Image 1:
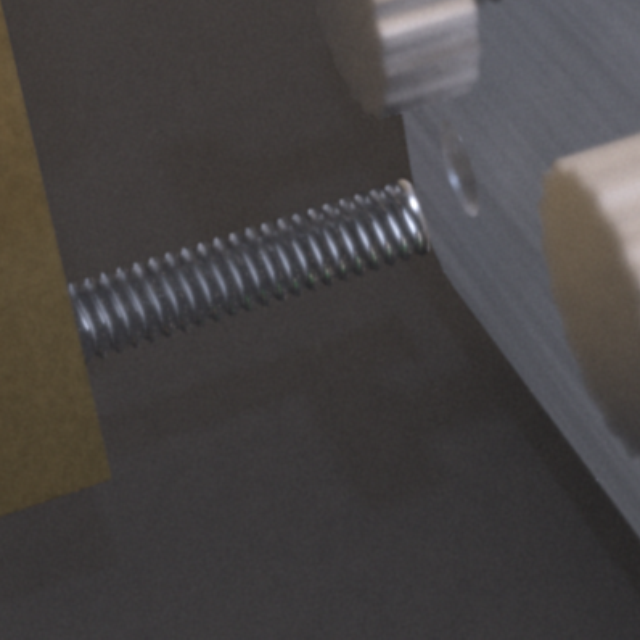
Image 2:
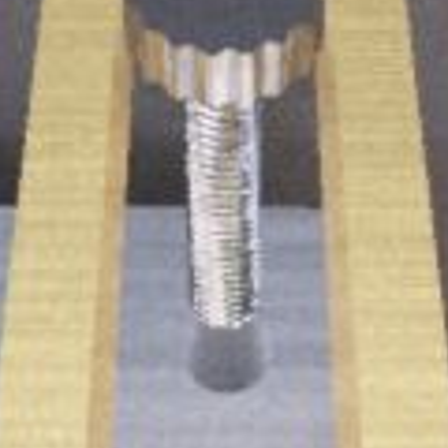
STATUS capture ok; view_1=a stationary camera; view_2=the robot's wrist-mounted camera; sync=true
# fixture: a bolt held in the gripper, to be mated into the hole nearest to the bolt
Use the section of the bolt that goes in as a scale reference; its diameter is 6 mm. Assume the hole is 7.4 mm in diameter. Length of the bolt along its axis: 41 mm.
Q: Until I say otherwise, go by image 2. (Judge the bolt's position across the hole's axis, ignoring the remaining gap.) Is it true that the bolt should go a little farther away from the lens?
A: No
